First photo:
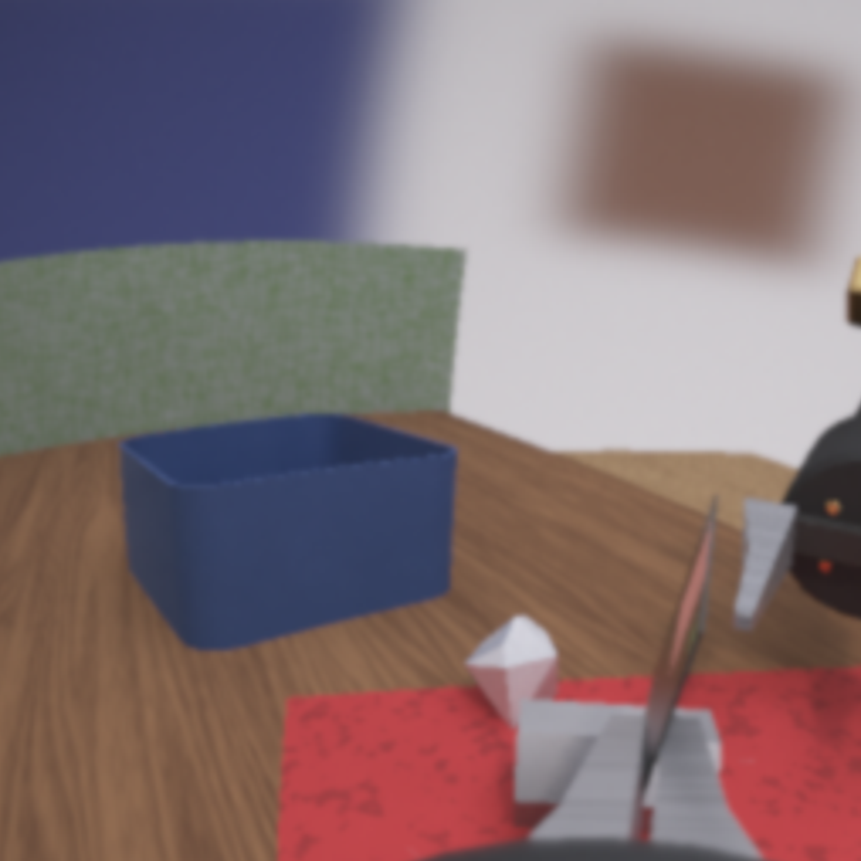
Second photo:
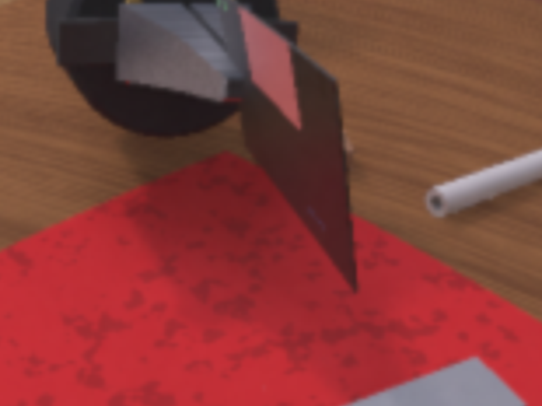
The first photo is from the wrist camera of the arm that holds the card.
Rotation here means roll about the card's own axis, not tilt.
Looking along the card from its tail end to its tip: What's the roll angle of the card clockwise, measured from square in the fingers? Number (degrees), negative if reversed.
+16.8
